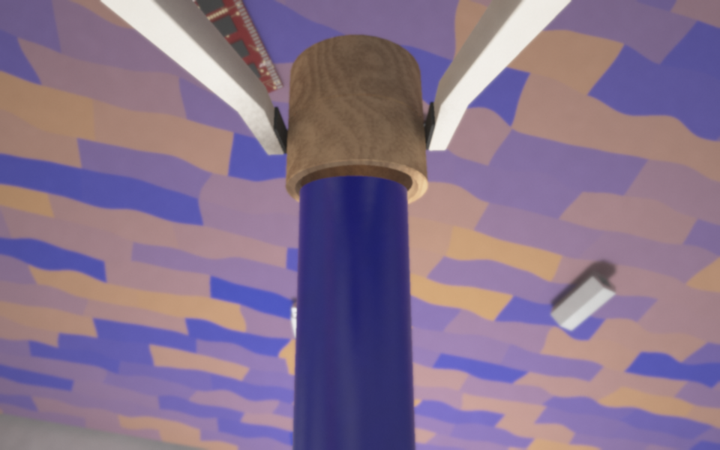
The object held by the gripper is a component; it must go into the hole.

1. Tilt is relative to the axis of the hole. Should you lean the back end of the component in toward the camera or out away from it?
toward
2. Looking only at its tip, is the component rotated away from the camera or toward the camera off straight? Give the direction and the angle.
Toward the camera, 4°
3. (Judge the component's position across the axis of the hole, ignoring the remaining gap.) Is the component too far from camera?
No
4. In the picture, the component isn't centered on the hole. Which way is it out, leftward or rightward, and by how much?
Leftward, 1.2 mm
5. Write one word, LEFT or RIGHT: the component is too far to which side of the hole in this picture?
LEFT
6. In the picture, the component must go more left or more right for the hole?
More right
